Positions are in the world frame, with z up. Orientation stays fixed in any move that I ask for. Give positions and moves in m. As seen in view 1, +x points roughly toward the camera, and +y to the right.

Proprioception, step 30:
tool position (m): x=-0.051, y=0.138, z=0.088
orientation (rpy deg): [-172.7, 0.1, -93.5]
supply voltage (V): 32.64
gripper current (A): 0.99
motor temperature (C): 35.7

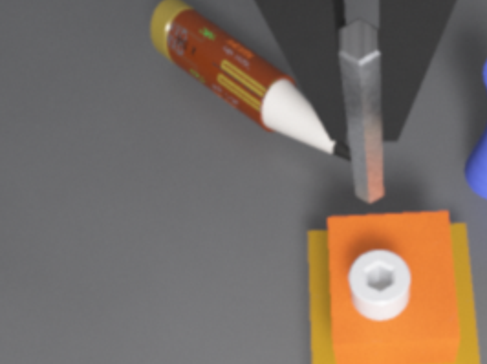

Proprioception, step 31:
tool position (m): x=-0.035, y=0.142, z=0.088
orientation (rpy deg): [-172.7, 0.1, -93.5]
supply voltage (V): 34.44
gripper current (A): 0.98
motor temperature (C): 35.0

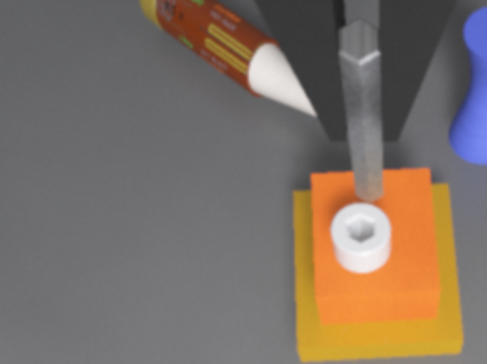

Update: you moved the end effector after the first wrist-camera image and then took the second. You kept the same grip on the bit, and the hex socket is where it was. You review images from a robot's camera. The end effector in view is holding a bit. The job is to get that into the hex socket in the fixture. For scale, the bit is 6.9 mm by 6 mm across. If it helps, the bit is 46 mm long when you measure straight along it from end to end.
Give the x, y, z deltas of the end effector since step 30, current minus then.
x=0.016, y=0.004, z=0.000
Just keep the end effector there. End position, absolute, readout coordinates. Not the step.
x=-0.035, y=0.142, z=0.088
